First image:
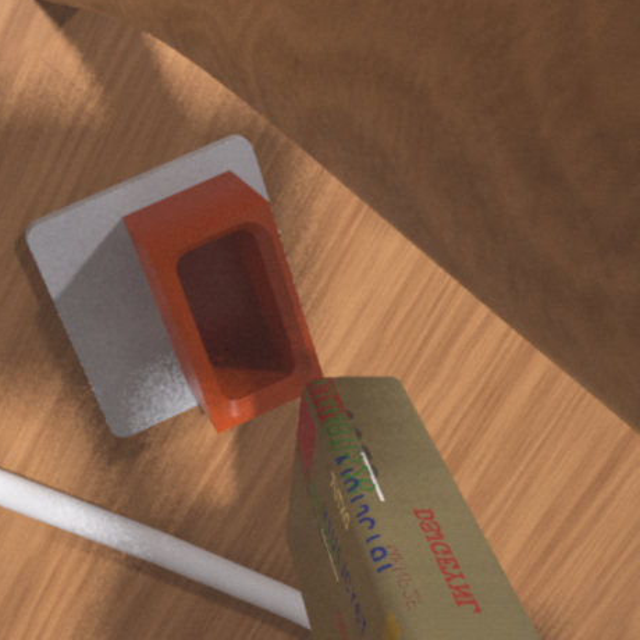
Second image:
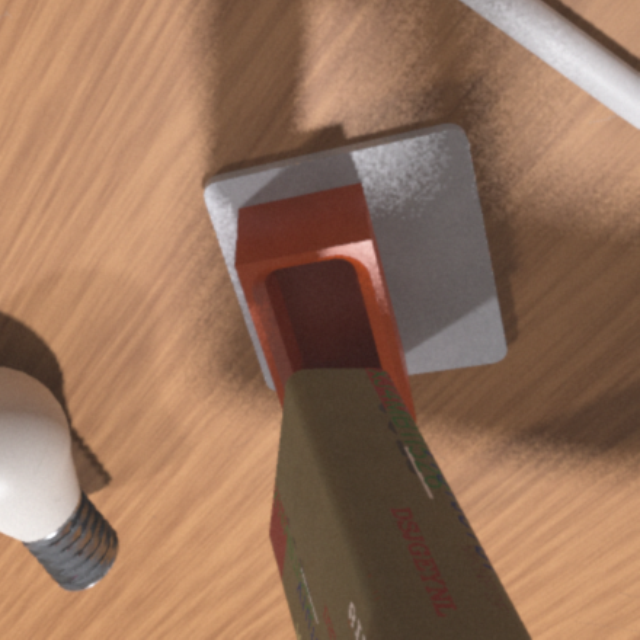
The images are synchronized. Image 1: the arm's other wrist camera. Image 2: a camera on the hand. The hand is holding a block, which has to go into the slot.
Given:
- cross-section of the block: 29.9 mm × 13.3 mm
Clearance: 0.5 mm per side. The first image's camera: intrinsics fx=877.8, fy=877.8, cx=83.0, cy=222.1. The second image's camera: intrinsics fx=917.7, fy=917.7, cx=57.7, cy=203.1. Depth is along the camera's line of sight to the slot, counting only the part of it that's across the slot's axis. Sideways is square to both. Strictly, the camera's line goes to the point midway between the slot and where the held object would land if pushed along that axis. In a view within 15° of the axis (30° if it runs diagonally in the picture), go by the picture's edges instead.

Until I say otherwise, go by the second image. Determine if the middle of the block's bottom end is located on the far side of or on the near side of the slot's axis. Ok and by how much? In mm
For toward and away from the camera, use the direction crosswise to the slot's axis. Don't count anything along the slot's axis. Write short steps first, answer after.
The second image: leading end at (326, 459), slot at (328, 346)
The first image: leading end at (340, 464), slot at (242, 323)
Let g be the gap along the axis, d the offset away from the second image's camera, and s the offset to the right in the second image
s ≈ -1.3 mm
In the second image it looks 14.7 mm out along the axis: 0.63 g + 0.78 d + 0.01 s = 14.7
In the first image it looks 23.1 mm out along the axis: 0.57 g - 0.74 d - 0.37 s = 23.1
Solving: g = 31.3 mm, d = -6.4 mm
So: Near side, 6.4 mm
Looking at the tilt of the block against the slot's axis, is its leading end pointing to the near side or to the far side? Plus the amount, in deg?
Far side, 3°
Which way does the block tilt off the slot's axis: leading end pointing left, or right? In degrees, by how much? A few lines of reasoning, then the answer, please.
Leading end at (326, 459)
20 mm back along its center line: (373, 581)
If it were straight, that would be at (334, 590)
The difference has a component of 39.3 px right
At about 9.27 px/mm, that's 39.3 / 9.27 = 4.2 mm
Its back end leans asin(4.2 / 20) = 12° that way, so its leading end points left
So: Left, 12°
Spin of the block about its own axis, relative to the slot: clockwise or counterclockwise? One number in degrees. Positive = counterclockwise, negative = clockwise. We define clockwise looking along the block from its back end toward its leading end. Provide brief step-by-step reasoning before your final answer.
Across its leading end, its midline runs from (276, 460) to (377, 459)
Matched to the slot, that would run from (277, 473) to (376, 446)
So it's rolled about 19° clockwise
So: -19
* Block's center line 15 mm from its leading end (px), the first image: (373, 547)
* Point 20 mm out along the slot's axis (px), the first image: (292, 384)
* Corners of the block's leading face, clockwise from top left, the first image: (302, 375), (404, 374), (375, 543), (283, 545)
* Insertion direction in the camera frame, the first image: [-0.20, -0.34, 0.92]
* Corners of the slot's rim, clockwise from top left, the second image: (260, 279), (353, 262), (392, 410), (306, 421)
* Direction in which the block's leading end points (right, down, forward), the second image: [0.00, -0.43, 0.90]
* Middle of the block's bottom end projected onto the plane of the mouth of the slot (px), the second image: (317, 314)
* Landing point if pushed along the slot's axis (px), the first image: (254, 354)
